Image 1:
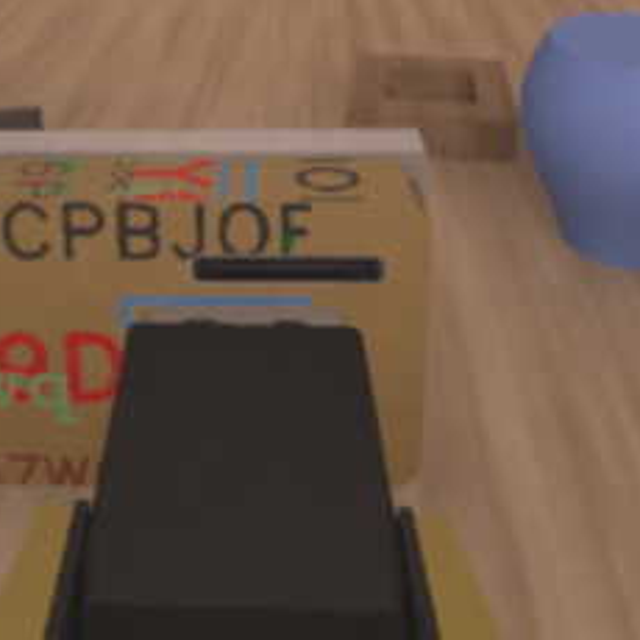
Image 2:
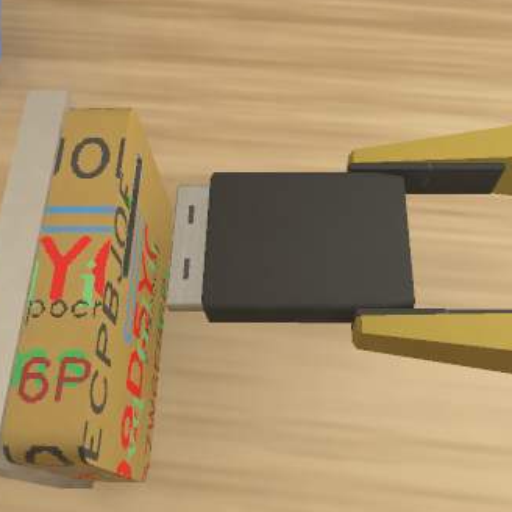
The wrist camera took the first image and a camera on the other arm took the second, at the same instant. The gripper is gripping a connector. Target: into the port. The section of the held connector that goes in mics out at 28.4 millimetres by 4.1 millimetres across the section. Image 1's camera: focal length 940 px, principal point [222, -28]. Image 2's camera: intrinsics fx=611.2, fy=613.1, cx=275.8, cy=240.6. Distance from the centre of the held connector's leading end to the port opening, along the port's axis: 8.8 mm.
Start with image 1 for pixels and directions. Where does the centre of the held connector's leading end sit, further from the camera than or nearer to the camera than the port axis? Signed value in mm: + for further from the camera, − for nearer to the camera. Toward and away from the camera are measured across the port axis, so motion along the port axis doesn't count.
2.1

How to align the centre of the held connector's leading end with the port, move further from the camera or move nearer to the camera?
Nearer

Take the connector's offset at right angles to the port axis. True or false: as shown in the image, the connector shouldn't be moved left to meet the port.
True

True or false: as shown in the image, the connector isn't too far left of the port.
False

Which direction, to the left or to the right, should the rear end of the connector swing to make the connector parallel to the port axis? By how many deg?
0°
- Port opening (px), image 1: [287, 269]
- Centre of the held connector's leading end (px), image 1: [244, 319]
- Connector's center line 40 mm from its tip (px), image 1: [242, 570]
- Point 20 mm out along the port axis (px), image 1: [293, 358]
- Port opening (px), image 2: [132, 213]
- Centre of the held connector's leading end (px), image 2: [173, 245]
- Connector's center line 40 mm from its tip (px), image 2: [366, 245]
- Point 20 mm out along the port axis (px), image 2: [227, 213]
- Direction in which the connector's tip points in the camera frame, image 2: [-1.00, 0.00, 0.03]
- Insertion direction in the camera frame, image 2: [-1.00, 0.00, 0.03]
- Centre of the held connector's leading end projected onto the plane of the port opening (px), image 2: [131, 245]
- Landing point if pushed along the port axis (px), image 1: [244, 282]
